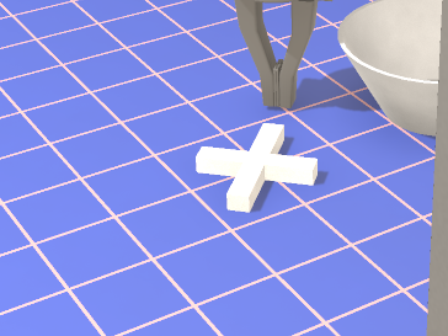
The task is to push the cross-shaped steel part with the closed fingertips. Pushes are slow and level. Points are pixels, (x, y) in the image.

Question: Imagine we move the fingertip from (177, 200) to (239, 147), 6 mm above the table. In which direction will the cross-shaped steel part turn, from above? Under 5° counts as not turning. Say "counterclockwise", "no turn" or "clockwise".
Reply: clockwise
